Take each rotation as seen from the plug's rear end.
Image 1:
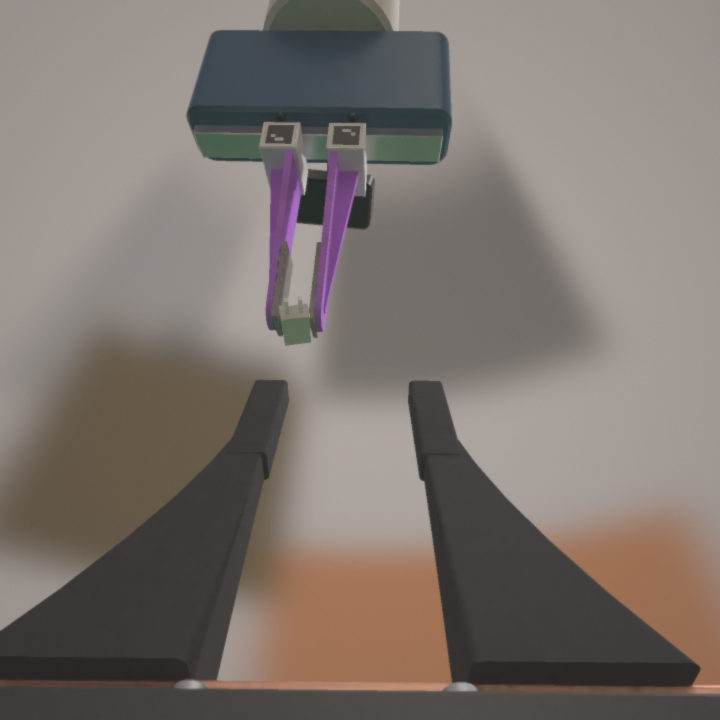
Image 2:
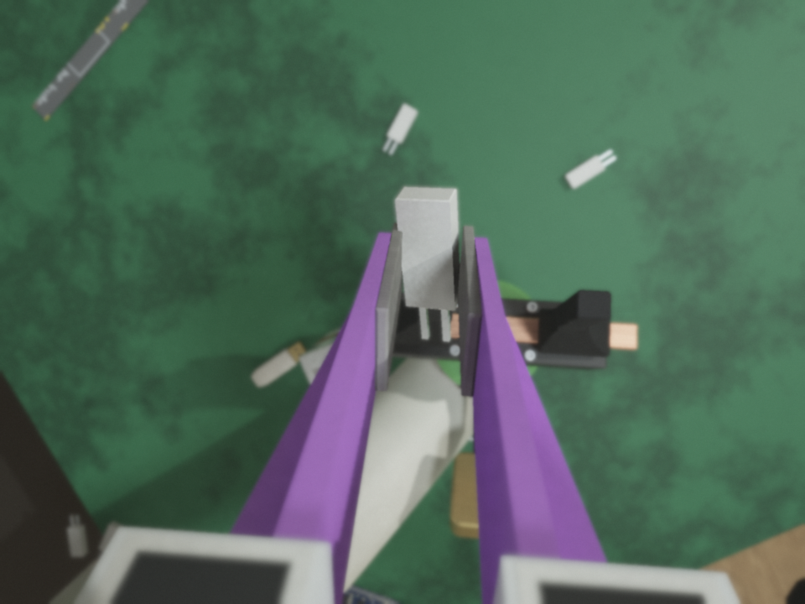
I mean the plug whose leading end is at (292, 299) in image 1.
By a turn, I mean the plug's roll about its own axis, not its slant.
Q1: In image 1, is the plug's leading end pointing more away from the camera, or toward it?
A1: toward

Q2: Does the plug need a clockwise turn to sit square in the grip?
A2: no

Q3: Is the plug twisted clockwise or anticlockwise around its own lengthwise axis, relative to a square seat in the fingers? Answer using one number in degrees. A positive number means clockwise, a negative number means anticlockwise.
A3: 13
